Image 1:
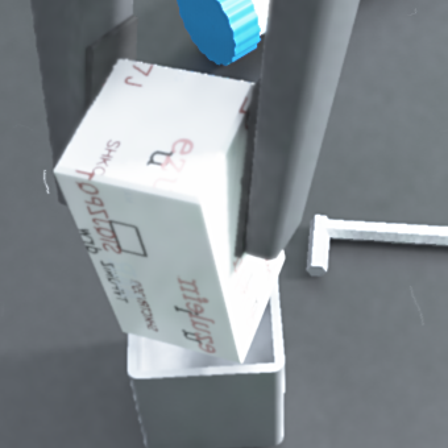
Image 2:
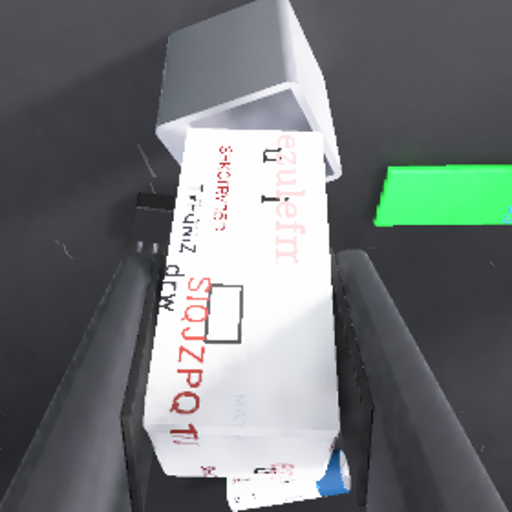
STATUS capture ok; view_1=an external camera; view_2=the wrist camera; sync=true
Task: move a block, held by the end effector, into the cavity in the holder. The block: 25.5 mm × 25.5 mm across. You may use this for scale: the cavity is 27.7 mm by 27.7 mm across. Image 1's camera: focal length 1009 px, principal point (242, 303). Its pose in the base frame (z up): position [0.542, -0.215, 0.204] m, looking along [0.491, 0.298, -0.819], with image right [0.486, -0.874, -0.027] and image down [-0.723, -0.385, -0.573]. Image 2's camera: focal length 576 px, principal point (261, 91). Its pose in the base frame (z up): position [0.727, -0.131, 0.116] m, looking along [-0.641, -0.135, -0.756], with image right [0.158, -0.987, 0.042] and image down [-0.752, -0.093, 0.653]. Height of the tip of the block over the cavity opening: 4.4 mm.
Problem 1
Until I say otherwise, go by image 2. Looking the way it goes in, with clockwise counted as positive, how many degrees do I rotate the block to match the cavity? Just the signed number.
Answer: -23.1
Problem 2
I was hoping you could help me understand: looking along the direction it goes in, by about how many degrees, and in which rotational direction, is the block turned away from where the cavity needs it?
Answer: 23.1° clockwise
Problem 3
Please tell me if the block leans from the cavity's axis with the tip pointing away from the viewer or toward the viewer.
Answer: toward
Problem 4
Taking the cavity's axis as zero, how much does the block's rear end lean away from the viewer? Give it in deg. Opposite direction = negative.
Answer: 4.3
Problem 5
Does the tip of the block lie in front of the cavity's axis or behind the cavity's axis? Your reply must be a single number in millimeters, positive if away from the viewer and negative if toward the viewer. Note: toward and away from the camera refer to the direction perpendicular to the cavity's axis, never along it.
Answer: -0.4
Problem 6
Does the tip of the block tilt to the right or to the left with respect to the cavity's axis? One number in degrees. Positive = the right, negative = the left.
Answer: 4.1
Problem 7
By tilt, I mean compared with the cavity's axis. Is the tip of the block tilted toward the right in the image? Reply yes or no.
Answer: yes
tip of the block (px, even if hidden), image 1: (205, 296)
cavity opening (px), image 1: (204, 310)
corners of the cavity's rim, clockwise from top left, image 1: (137, 260), (267, 253), (275, 363), (136, 371)
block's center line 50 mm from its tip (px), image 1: (158, 131)
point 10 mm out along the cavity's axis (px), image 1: (201, 281)
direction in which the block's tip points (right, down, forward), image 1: [0.12, 0.53, 0.84]
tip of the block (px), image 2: (255, 168)
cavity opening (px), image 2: (252, 153)
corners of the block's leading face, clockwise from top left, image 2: (192, 128), (317, 131), (309, 202), (201, 199)
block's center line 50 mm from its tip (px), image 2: (242, 445)
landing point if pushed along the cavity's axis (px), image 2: (254, 152)
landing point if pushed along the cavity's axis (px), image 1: (206, 309)
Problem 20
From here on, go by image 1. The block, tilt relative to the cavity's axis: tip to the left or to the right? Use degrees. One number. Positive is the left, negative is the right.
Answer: -5.5
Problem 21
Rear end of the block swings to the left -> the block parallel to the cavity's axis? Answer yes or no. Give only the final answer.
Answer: no
